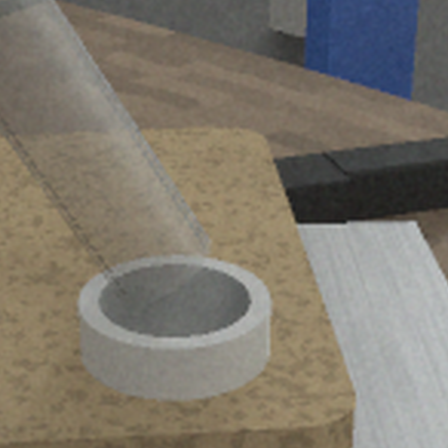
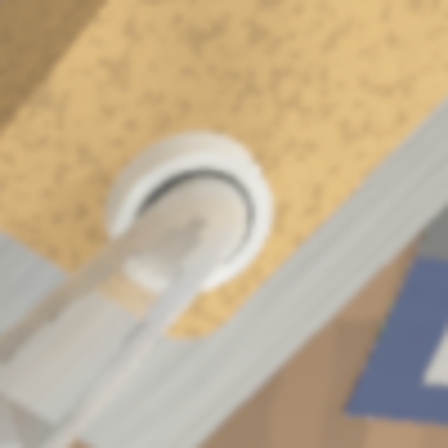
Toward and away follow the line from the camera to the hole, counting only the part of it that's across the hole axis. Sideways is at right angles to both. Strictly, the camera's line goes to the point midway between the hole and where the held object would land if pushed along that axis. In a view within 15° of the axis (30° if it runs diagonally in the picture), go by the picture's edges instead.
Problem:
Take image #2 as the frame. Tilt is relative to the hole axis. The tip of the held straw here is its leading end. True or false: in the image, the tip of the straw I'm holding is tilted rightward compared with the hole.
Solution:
True
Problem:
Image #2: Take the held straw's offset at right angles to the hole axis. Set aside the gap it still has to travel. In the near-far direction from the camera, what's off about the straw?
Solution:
It's too near the camera.
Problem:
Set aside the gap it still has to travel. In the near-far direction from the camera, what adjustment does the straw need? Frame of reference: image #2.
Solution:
Move it farther from the camera.
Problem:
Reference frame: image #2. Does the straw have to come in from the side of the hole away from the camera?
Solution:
No
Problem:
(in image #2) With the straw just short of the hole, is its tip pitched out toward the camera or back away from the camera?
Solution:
Back away from the camera
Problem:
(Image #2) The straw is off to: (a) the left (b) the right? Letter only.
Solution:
b
